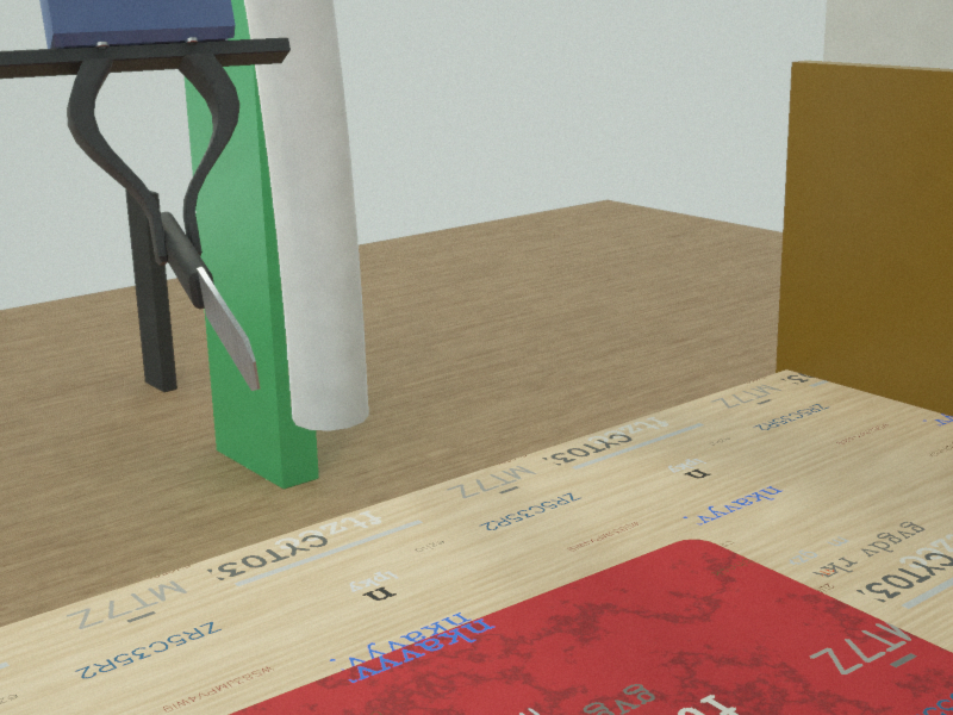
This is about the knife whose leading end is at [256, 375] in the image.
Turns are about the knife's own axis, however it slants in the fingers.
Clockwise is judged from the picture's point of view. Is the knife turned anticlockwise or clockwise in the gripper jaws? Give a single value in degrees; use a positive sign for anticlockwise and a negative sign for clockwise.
7
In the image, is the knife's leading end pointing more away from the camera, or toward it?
toward
